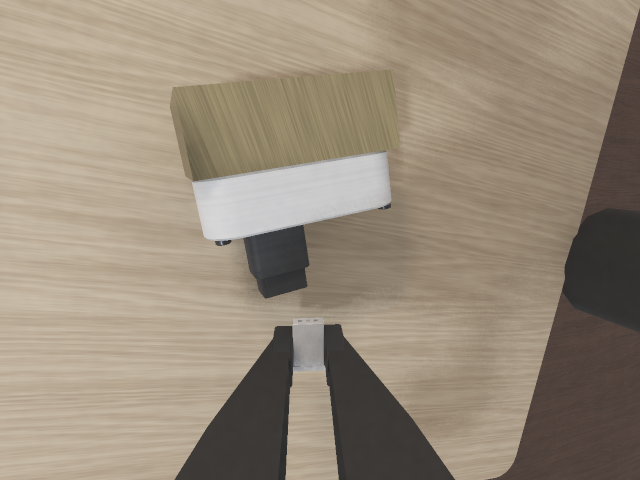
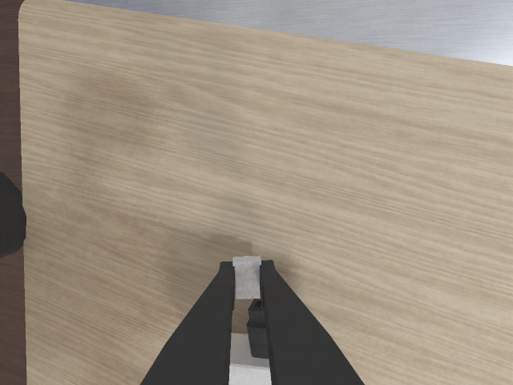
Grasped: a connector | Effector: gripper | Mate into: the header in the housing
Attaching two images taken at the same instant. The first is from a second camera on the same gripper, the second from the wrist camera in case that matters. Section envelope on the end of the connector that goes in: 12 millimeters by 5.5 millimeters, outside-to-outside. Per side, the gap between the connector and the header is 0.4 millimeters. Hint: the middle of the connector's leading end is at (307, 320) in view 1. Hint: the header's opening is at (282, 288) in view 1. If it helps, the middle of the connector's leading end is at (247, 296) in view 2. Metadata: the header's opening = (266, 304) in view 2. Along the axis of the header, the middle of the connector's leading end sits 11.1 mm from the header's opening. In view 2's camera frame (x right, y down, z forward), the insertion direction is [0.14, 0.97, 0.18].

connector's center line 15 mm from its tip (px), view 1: (308, 355)
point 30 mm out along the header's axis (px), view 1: (294, 354)
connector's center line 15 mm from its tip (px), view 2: (247, 268)
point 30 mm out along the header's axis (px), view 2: (258, 251)
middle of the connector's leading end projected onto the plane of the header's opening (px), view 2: (251, 316)
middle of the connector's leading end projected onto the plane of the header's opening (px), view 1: (303, 294)

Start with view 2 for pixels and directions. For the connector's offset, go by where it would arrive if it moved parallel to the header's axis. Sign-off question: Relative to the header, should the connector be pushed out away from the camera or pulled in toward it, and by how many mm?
Out away from the camera, 8.4 mm

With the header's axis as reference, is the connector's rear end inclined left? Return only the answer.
no

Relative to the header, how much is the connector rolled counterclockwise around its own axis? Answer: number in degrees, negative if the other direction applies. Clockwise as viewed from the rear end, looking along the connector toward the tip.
20

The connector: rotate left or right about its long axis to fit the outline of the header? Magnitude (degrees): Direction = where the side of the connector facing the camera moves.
left, 20°

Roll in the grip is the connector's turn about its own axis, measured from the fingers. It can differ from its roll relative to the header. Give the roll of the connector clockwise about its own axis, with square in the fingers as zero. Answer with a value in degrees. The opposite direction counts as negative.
0

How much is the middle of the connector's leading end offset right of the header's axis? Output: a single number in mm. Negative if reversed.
-8.7

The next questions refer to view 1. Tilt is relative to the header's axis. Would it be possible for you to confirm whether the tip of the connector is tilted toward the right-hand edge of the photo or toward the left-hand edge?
It is tilted toward the right-hand edge.
